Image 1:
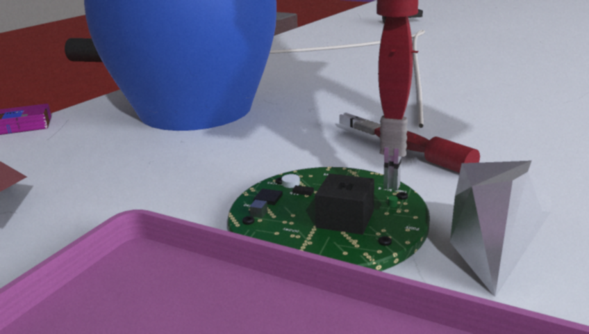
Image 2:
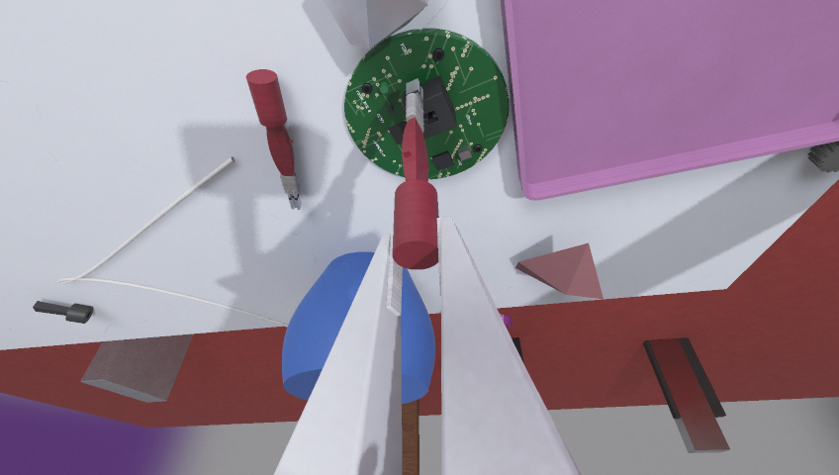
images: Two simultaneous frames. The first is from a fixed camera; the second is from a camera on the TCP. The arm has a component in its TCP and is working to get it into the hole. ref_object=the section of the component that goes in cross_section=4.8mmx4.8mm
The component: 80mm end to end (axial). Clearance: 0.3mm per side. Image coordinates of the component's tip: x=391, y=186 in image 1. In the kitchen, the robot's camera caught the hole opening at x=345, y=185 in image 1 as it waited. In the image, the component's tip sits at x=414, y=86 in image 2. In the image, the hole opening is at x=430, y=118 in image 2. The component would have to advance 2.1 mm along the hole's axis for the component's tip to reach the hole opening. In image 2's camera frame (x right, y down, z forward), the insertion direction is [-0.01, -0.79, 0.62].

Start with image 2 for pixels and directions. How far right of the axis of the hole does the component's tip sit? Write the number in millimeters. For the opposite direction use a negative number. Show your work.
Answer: Tip at x=414, y=86, hole at x=430, y=118
Gap along the axis ≈ 2.1 mm
Pushed straight in, it lands at x=414, y=83
Its miss has a component of 15.2 px left
Scale that way ≈ 2.46 px/mm
Offset = 15.2 / 2.46 = 6.2 mm
Answer: -6.2
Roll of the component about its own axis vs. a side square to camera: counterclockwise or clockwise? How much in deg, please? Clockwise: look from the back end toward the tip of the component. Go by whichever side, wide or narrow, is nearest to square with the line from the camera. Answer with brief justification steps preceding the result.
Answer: Across its tip, its midline runs from x=408, y=88 to x=420, y=83
Square to the camera, that would run from x=408, y=86 to x=420, y=86
So it's rolled about 24° counterclockwise
Answer: Counterclockwise, 24 degrees
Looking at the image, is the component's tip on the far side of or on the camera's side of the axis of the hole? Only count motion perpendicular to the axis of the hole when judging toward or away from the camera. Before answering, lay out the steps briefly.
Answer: Image 2: tip at x=414, y=86, hole at x=430, y=118
Image 1: tip at x=391, y=186, hole at x=345, y=185
Let g be the gap along the axis, d the offset away from image 2's camera, and s the offset to the right in image 2
s ≈ -6.2 mm
In image 2 it looks -12.2 mm out along the axis: 0.55 g + 0.83 d + 0.03 s = -12.2
In image 1 it looks -0.5 mm out along the axis: 0.89 g + 0.29 d - 0.36 s = -0.5
Solving: g = 2.1 mm, d = -15.9 mm
Answer: Camera's side
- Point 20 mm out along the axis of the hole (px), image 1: x=344, y=134
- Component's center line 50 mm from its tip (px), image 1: x=396, y=44
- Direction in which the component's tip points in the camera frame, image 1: [0.05, 0.90, 0.44]
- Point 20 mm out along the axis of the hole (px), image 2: x=431, y=148
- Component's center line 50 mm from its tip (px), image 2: x=415, y=173
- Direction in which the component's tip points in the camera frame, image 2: [-0.02, -0.78, 0.62]
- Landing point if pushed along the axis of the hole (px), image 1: x=391, y=192
